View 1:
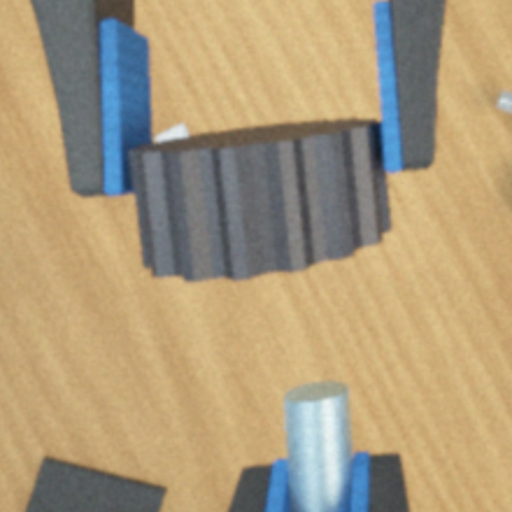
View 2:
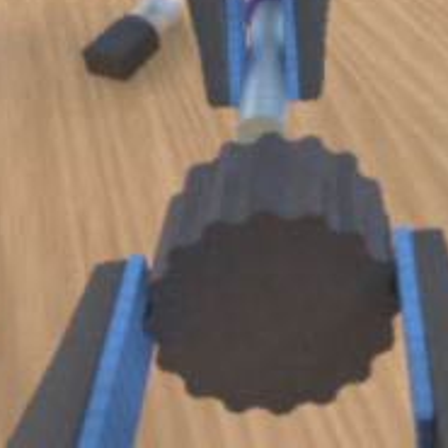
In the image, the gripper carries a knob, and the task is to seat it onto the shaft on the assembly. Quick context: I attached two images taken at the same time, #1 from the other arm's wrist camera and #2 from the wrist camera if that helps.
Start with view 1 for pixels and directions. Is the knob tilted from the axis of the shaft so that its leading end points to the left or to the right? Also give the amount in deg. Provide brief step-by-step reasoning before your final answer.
Leading end at [272, 241]
10 mm back along its center line: [263, 163]
If it were straight, that would be at [268, 162]
The difference has a component of 3.8 px to the left
At about 8.04 px/mm, that's 3.8 / 8.04 = 0.5 mm
Its back end leans asin(0.5 / 10) = 3° that way, so its leading end points to the right
So: 3° right

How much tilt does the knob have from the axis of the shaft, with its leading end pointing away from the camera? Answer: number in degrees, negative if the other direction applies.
8

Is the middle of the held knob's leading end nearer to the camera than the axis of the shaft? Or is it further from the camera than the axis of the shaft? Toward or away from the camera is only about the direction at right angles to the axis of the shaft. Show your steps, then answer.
View 1: leading end at [272, 241], shaft at [316, 391]
View 2: leading end at [278, 227], shaft at [260, 134]
Let g be the gap along the axis, d the offset away from view 1's camera, and s the offset to the right in view 1
s ≈ -4.4 mm
In view 1 it looks 18.1 mm out along the axis: 0.96 g + 0.29 d + 0.01 s = 18.1
In view 2 it looks 11.8 mm out along the axis: 0.71 g + 0.66 d + 0.25 s = 11.8
Solving: g = 19.3 mm, d = -1.2 mm
So: Nearer

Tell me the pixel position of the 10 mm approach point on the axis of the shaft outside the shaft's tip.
[311, 310]

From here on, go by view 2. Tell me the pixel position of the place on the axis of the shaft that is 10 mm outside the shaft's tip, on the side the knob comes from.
[255, 184]

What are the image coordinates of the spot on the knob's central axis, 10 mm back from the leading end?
[274, 289]

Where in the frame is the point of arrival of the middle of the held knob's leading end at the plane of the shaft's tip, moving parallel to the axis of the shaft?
[284, 123]

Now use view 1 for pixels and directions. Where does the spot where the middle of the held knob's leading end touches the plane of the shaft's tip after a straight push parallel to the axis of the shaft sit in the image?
[281, 399]

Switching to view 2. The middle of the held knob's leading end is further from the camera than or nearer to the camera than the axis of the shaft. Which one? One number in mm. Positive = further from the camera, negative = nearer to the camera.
-2.5
